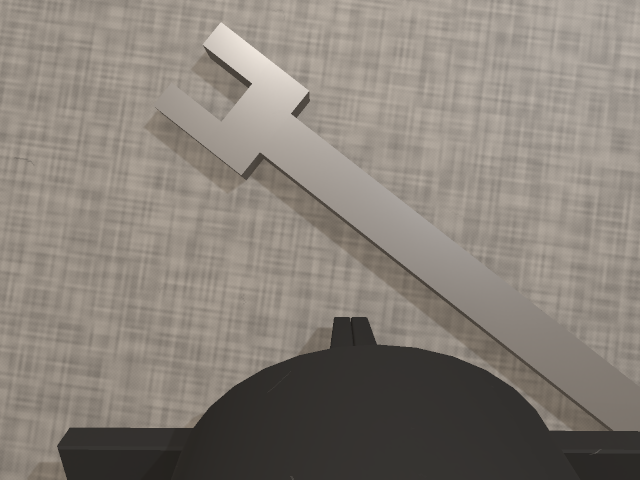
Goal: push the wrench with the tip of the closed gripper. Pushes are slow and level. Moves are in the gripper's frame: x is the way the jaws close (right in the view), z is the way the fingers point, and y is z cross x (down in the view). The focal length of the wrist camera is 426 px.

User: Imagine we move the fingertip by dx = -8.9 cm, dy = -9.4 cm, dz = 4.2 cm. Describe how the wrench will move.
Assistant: It slides along with almost no turn.
